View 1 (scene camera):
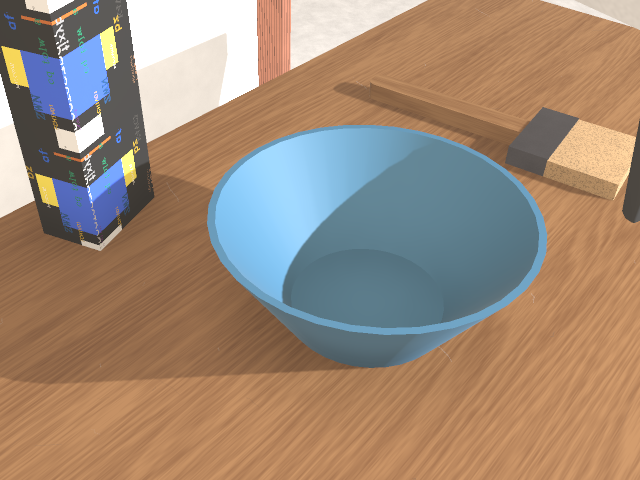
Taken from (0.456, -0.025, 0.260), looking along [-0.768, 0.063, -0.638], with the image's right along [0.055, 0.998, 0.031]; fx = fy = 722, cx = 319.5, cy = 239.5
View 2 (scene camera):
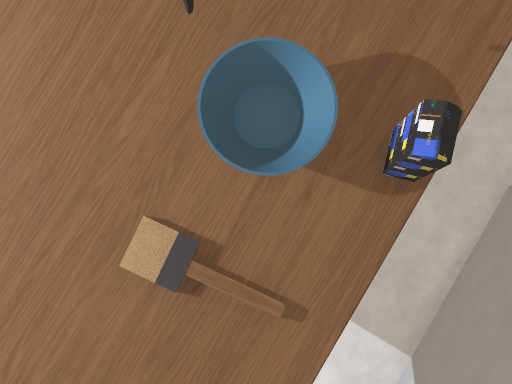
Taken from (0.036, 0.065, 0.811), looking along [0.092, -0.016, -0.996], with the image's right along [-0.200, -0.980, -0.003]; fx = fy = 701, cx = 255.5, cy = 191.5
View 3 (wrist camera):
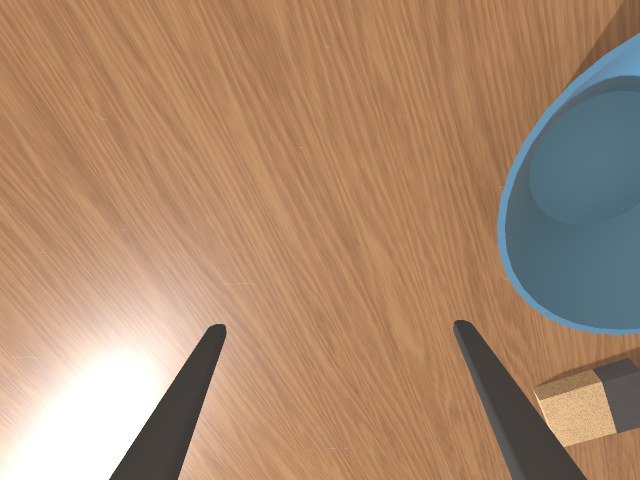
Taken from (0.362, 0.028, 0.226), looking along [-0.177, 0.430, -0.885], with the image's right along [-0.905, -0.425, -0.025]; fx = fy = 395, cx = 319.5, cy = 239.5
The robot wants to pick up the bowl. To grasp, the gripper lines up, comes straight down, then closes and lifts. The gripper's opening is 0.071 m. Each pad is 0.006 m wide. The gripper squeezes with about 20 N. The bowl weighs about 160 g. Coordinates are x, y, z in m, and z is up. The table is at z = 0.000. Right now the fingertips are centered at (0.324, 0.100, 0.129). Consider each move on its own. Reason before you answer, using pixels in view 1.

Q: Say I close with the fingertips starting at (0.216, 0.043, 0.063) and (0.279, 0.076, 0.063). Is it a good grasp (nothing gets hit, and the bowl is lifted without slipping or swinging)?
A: Open fingertips: (430, 232) and (547, 338)
Their height above the table: 0.063 m
Way in: clear.
Between the pads: nothing. They close 0.003 m short of it.
Answer: No.

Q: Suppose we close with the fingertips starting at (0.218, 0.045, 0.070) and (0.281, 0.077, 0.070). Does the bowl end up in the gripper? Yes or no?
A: Open fingertips: (437, 224) and (557, 331)
Their height above the table: 0.070 m
Way in: clear.
Between the pads: nothing. They close 0.010 m short of it.
Answer: No
